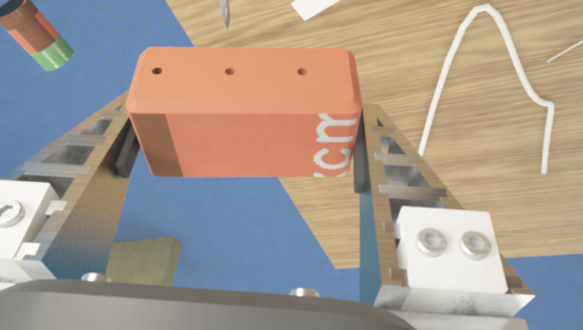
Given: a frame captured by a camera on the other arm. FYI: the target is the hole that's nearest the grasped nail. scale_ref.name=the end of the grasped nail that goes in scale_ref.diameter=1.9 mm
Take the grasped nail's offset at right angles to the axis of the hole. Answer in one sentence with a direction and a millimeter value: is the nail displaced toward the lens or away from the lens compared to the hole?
It is displaced 4 mm away from the lens.
